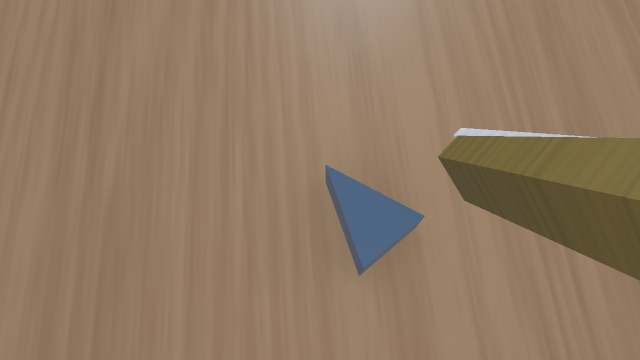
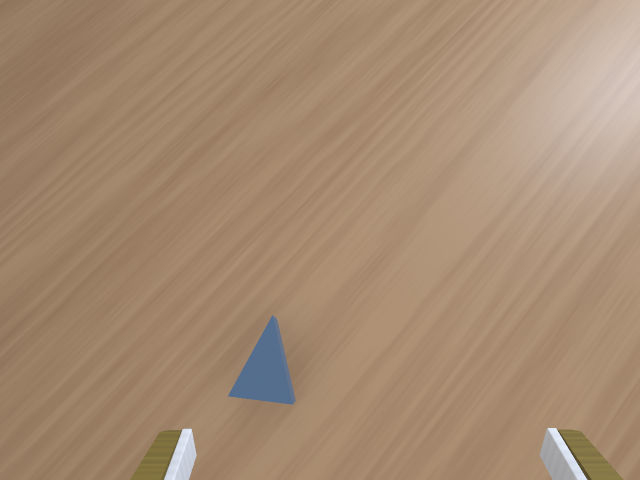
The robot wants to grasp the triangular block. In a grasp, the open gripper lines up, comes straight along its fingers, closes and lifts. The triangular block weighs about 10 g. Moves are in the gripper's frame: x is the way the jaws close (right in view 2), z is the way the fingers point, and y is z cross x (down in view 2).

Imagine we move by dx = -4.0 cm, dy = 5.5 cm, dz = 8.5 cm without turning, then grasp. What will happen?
It's held firmly, and lifts cleanly.

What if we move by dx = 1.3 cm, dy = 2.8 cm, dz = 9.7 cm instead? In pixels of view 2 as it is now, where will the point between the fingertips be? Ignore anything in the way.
(373, 315)

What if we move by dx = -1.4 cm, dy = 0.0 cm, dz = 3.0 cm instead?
(314, 362)
